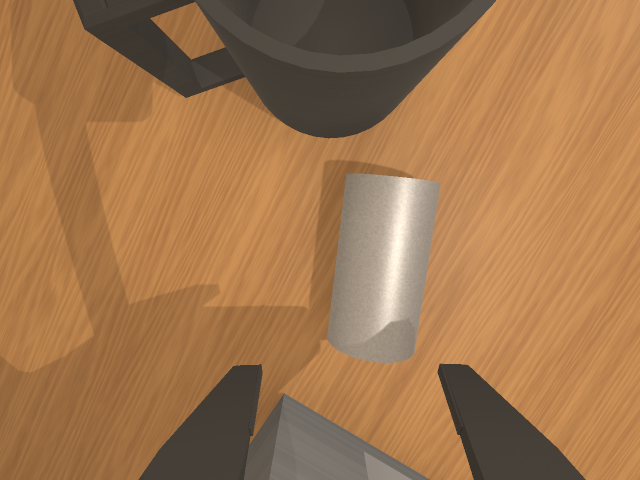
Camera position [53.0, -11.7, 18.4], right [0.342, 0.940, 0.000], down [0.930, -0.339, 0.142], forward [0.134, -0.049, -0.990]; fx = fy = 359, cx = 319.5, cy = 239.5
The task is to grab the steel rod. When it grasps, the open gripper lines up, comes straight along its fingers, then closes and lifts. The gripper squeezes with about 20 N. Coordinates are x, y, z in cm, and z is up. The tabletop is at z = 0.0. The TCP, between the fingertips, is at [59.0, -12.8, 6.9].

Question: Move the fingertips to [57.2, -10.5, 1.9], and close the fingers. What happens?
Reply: It's held firmly, and lifts cleanly.

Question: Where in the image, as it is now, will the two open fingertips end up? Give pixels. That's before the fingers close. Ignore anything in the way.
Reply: [310, 264] and [437, 263]

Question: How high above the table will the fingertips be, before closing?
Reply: 1.9 cm
